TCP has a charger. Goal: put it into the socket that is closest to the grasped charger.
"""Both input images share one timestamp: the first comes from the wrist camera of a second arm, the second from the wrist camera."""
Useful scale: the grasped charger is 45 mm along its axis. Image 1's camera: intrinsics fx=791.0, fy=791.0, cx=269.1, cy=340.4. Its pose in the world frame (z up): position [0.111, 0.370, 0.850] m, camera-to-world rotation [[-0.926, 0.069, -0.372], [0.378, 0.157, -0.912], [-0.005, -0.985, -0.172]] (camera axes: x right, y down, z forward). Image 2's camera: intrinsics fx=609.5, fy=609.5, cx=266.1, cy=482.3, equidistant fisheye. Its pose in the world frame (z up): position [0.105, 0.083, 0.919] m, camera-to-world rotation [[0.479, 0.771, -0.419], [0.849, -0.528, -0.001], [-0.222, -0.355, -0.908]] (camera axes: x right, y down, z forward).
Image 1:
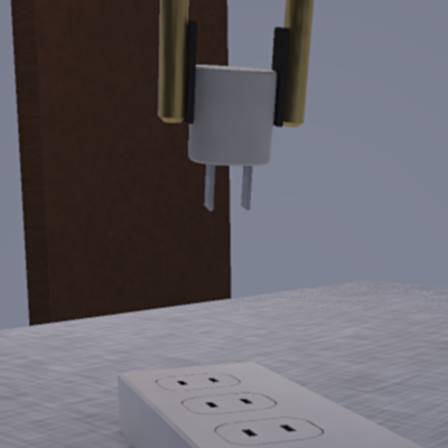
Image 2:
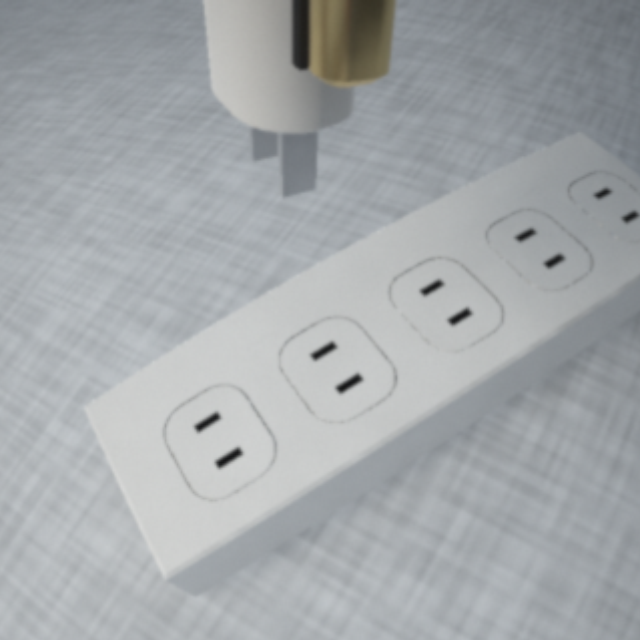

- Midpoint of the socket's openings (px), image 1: (229, 403)
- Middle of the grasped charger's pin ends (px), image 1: (227, 208)
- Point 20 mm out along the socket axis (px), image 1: (228, 346)
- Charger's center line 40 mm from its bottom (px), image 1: (233, 84)
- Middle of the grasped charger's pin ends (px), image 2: (282, 174)
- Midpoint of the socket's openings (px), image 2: (336, 366)
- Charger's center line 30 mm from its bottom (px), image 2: (279, 19)
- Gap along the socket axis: 0.0671 m
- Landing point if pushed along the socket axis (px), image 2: (332, 366)
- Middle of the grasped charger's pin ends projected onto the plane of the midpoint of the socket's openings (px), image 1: (229, 402)

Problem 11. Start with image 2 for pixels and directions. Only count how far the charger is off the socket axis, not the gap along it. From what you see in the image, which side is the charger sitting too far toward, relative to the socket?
The left

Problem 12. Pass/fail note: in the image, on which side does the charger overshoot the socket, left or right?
Left

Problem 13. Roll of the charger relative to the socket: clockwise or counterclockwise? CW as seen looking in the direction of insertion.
Clockwise

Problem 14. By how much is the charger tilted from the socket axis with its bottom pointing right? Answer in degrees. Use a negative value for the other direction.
-12.0

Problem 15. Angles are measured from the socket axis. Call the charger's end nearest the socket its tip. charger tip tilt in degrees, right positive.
-12.0

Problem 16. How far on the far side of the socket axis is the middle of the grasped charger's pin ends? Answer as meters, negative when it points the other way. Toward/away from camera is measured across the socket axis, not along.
0.0002

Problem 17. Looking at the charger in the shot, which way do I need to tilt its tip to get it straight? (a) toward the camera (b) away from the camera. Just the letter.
b

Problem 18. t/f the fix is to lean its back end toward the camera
true
